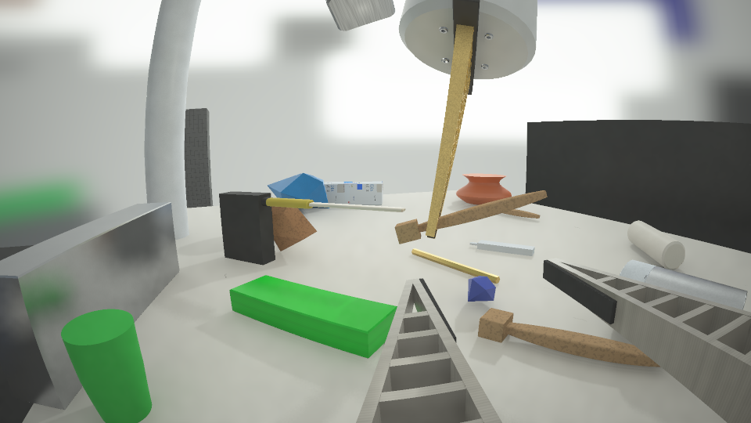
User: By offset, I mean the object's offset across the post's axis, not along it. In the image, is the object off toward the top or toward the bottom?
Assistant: Bottom
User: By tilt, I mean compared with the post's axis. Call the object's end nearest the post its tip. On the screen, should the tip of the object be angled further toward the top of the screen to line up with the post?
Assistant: Yes
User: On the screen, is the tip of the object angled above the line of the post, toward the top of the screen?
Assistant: No
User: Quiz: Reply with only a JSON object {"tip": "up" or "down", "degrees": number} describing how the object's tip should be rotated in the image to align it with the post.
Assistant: {"tip": "up", "degrees": 19}
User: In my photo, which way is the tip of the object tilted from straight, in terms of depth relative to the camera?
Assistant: Toward the camera
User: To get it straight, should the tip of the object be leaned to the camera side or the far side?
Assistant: Lean it 13° to the far side.
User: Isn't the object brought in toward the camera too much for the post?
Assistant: Yes
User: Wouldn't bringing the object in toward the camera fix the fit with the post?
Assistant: No
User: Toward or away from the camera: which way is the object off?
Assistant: Toward the camera
